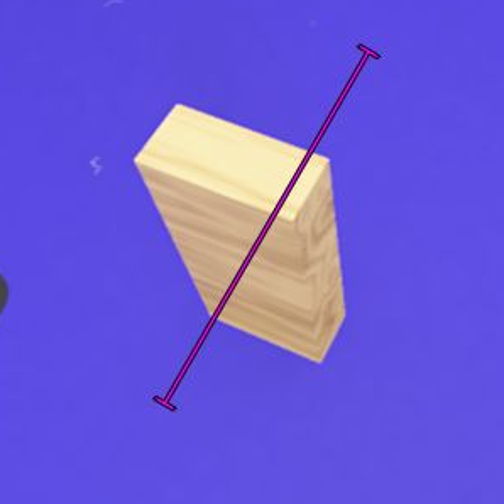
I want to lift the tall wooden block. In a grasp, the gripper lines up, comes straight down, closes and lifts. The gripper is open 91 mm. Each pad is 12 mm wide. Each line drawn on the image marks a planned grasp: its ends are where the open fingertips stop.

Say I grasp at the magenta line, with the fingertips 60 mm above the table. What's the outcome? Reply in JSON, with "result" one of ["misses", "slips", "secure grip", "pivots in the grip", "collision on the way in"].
{"result": "secure grip"}
